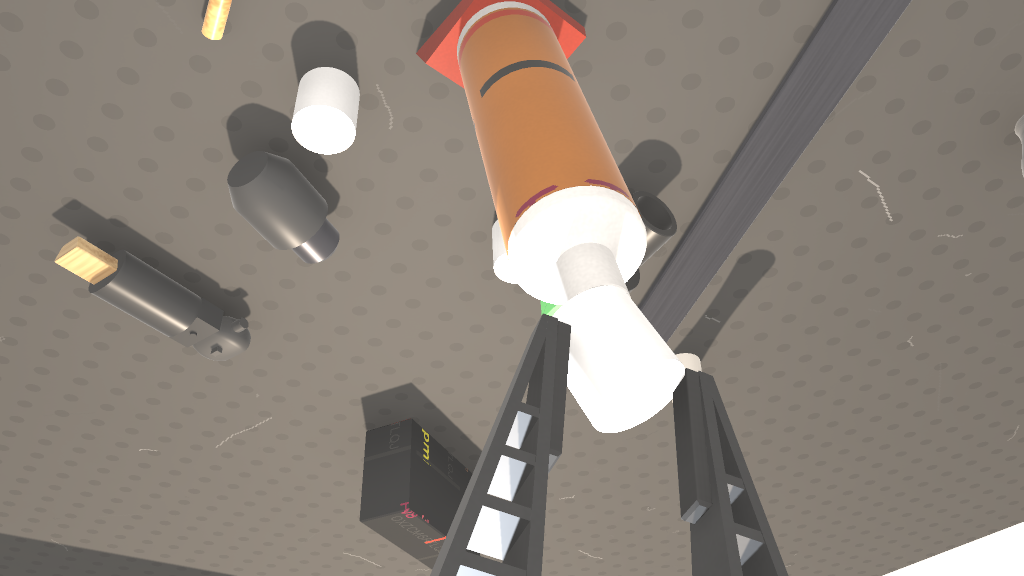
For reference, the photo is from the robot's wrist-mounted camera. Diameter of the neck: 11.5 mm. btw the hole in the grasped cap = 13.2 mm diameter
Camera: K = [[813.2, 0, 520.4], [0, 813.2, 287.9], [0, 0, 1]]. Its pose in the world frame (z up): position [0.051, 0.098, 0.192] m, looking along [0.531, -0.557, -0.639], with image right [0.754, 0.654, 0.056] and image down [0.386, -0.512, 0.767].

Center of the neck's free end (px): [599, 309]
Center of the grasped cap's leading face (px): [585, 322]
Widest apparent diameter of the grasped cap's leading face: 100 px
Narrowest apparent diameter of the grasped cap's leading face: 54 px
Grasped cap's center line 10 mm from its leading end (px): [615, 364]
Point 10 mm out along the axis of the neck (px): [614, 350]
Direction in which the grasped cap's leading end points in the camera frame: [-0.44, -0.66, 0.61]
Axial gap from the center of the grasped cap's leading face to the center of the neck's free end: 4.1 mm
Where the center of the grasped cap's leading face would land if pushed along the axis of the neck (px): [579, 305]
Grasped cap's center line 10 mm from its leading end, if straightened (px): [599, 365]
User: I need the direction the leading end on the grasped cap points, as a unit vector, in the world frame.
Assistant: [-0.27, -0.29, -0.92]
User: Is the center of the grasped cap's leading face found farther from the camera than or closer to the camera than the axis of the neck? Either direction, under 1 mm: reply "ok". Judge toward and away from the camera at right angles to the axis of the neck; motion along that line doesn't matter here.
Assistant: Closer
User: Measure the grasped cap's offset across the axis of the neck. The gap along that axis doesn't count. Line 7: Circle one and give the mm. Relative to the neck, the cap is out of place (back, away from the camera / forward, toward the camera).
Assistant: Forward, toward the camera, 2.5 mm
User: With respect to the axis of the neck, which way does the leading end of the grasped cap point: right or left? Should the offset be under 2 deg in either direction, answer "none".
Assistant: Left
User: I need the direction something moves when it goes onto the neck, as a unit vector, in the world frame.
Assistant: [0.00, -0.18, -0.98]
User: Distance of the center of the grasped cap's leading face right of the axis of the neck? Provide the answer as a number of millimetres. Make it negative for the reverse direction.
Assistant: -3.0
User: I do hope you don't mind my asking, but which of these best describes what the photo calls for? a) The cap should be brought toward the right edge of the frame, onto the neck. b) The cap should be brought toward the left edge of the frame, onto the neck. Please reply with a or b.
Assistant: a
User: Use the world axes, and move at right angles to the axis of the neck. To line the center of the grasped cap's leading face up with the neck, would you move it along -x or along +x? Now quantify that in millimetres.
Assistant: 3.7 mm +x
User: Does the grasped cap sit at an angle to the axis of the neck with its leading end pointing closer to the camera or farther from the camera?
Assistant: Closer
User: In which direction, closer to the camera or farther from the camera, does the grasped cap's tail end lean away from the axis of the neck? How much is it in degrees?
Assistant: 9 deg farther
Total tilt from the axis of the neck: 17 deg
